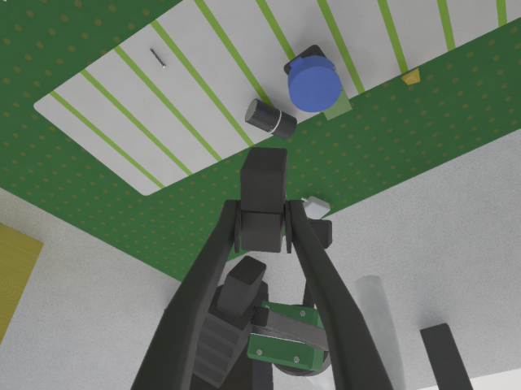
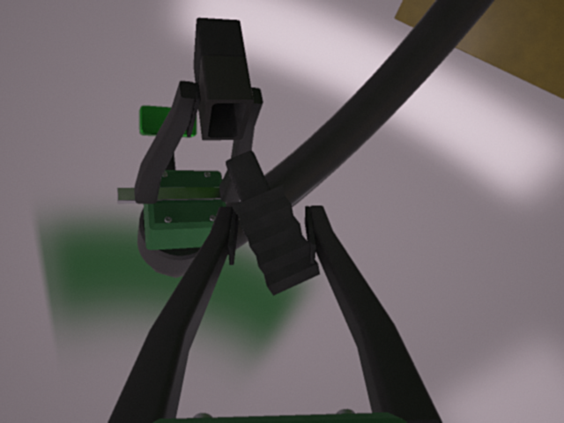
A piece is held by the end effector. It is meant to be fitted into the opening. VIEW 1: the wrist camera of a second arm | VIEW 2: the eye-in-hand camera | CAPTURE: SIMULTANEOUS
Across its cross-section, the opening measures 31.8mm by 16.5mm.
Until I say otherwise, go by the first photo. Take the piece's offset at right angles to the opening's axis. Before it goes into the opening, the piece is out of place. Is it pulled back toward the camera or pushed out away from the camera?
Pulled back

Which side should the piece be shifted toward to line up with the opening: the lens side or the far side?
the far side

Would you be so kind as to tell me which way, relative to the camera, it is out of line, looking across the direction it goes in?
Toward the camera

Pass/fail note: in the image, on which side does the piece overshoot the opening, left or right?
Left

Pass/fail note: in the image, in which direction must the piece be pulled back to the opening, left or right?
Right

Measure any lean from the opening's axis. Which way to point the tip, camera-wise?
Toward the camera.

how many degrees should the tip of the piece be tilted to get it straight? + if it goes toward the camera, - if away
+5°

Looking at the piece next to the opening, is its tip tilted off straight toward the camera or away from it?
Its tip is tilted off away from the camera.

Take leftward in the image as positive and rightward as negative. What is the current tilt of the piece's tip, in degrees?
-18°

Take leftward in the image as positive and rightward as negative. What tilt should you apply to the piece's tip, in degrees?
18°

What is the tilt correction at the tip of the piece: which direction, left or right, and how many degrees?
Left, 18°
